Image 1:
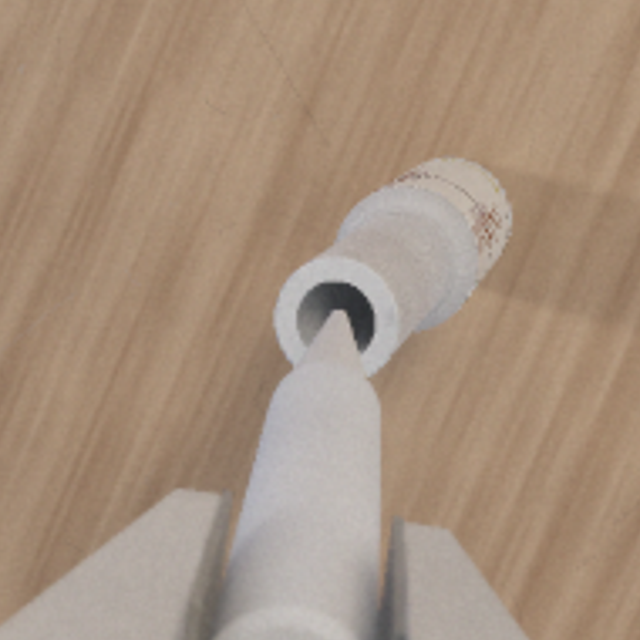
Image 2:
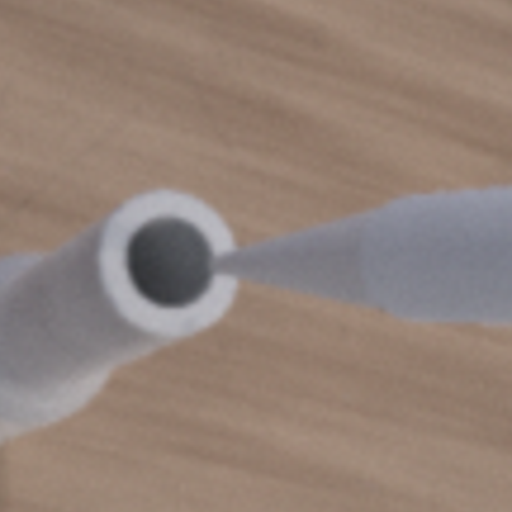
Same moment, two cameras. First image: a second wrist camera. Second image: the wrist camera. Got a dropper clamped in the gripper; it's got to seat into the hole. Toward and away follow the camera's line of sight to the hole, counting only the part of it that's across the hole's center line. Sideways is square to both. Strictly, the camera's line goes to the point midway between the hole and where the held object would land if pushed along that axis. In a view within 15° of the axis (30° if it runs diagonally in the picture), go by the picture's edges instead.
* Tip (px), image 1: (338, 317)
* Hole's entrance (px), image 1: (335, 321)
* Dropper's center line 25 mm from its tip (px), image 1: (333, 358)
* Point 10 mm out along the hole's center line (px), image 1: (321, 334)
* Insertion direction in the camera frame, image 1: [0.21, 0.03, 0.98]
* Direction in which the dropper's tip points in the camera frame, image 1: [0.04, 0.01, 1.00]
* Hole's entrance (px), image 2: (170, 262)
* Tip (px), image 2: (217, 264)
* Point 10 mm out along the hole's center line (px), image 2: (199, 247)
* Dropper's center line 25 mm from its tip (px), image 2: (300, 261)
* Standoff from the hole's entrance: 8.9 mm
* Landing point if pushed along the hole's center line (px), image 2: (191, 277)
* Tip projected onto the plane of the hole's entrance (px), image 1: (351, 306)
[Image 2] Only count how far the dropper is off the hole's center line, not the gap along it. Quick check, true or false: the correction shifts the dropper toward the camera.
True
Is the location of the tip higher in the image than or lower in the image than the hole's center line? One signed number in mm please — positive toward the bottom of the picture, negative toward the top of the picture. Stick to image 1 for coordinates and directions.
-2.3
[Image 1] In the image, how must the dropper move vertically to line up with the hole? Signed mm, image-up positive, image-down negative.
-2.3 mm
